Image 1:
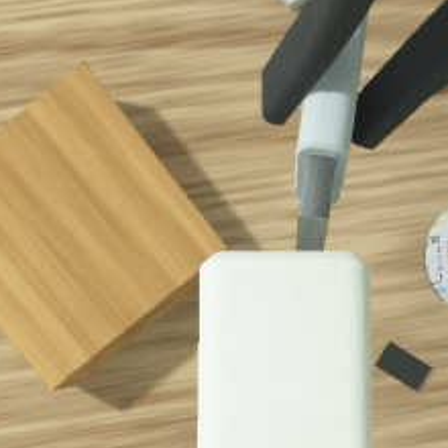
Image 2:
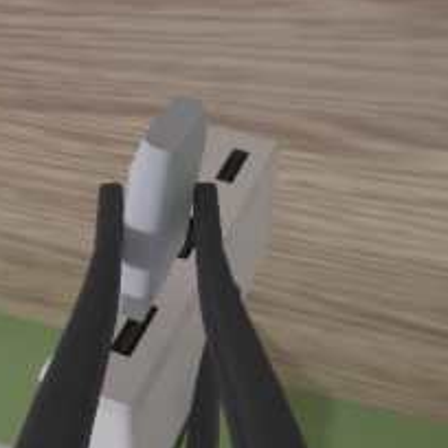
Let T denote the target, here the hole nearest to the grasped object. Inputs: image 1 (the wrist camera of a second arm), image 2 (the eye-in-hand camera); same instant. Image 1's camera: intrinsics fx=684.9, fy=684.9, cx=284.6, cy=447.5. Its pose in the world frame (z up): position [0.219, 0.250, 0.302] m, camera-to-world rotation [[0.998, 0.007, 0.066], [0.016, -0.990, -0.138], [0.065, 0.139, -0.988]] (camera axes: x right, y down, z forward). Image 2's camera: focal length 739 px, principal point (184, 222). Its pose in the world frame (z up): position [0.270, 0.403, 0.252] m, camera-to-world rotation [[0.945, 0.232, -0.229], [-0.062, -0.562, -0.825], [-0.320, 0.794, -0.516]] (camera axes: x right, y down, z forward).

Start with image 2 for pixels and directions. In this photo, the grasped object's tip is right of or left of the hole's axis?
Right

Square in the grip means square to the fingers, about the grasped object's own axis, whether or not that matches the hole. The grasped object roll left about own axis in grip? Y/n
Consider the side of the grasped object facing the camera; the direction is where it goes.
Yes

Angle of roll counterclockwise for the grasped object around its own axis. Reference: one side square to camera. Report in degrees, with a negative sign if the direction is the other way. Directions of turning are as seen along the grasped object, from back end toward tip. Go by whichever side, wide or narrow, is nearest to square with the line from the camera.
-16.7

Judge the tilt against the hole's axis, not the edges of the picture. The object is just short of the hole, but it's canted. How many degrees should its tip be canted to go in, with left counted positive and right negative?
-7.0°

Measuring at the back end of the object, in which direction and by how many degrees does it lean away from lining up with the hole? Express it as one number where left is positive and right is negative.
-7.0°

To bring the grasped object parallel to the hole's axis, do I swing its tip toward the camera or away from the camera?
Toward

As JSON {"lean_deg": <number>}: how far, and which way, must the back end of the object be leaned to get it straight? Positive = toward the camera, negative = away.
{"lean_deg": -4.1}
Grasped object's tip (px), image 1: (310, 237)
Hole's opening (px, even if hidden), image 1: (298, 296)
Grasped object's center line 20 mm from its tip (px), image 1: (327, 122)
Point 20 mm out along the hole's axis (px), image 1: (297, 176)
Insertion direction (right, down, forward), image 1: [0.00, 0.99, -0.10]
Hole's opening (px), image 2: (134, 328)
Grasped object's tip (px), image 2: (146, 293)
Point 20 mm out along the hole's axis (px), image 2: (131, 263)
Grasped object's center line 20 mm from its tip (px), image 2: (157, 227)
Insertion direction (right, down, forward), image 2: [-0.02, 0.74, 0.68]
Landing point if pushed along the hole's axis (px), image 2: (146, 325)
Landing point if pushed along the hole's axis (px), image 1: (311, 299)
